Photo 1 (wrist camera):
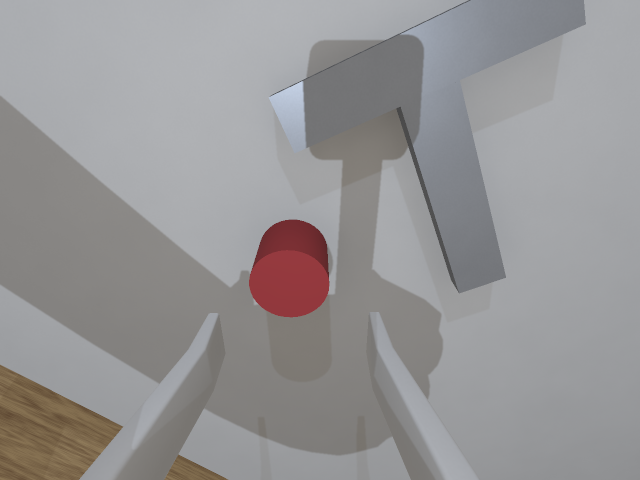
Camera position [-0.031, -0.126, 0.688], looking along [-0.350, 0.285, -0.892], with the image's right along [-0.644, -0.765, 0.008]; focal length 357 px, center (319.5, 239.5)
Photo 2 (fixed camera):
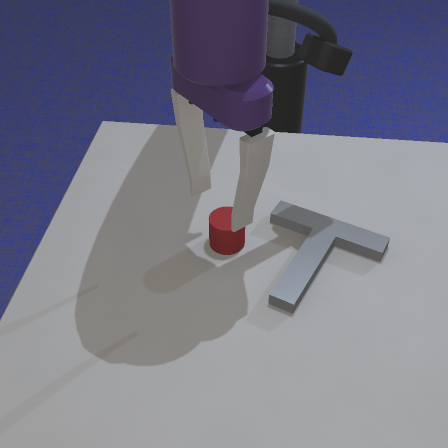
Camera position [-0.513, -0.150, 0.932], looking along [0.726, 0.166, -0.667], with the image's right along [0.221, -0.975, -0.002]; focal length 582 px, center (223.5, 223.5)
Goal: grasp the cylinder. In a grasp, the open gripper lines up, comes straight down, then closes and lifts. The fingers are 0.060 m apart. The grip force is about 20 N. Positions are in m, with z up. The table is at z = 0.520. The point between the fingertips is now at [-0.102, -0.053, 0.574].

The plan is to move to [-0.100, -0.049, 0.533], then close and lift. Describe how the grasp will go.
It's held firmly, and lifts cleanly.

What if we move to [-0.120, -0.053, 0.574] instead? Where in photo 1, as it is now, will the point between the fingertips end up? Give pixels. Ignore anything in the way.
[321, 357]

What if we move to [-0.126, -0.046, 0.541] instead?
[319, 325]
